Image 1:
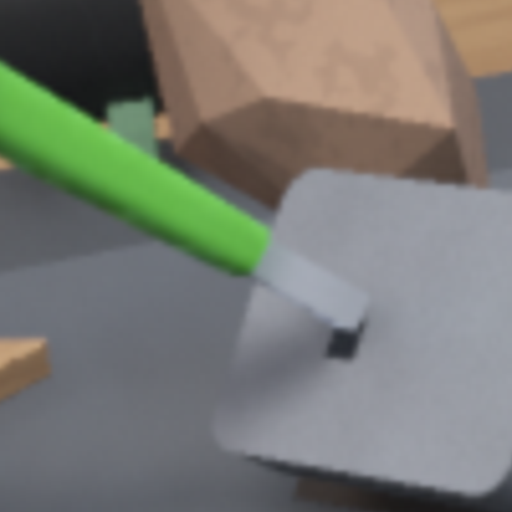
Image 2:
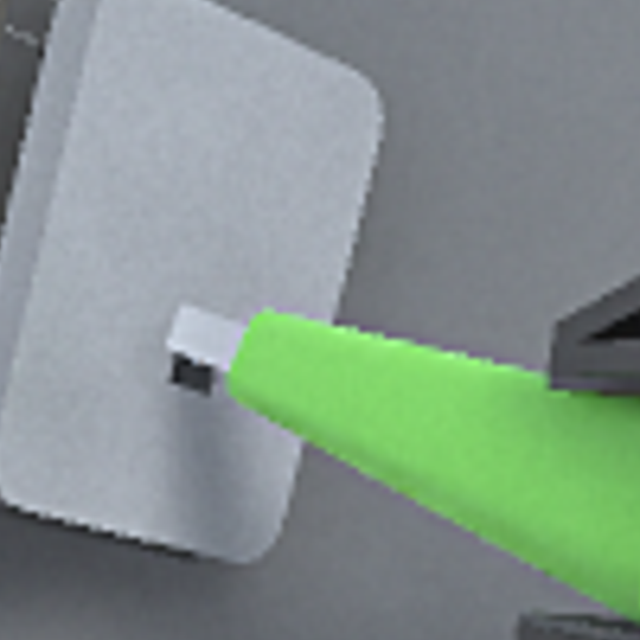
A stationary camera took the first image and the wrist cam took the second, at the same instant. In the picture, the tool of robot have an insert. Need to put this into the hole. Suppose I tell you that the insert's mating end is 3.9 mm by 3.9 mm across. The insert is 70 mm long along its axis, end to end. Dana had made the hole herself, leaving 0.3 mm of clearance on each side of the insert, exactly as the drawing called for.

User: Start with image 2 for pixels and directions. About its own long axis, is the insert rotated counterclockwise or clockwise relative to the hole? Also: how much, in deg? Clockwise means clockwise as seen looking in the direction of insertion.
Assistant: Unclear from this view: probably between 26° clockwise and 7° counterclockwise. I'd look again from closer, or from another side.
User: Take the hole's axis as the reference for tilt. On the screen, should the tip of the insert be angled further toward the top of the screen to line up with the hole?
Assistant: No
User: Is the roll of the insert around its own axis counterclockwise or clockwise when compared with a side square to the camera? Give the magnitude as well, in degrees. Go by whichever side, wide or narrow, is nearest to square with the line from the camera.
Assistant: Unclear from this view: somewhere between 23° clockwise and 17° counterclockwise. A closer look or another angle would help.
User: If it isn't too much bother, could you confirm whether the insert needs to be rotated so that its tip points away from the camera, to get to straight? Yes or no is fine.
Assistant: No
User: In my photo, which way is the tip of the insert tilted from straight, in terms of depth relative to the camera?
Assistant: Away from the camera
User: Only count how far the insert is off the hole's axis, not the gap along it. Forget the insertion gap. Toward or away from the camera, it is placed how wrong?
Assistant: Too much toward the camera
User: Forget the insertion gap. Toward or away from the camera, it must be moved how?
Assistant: Away from the camera
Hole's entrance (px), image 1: x=345, y=338
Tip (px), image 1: x=353, y=311
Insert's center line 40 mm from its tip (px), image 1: x=42, y=137
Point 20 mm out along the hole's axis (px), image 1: x=203, y=274
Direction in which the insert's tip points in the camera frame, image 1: [0.68, 0.40, 0.61]
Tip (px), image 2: x=191, y=332
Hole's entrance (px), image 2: x=195, y=364
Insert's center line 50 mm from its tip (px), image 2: x=517, y=458
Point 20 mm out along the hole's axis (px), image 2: x=330, y=379
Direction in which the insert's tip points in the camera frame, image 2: [-0.44, -0.33, 0.83]
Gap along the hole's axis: 2.0 mm
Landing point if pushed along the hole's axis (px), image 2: x=179, y=331
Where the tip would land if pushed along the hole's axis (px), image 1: x=367, y=318
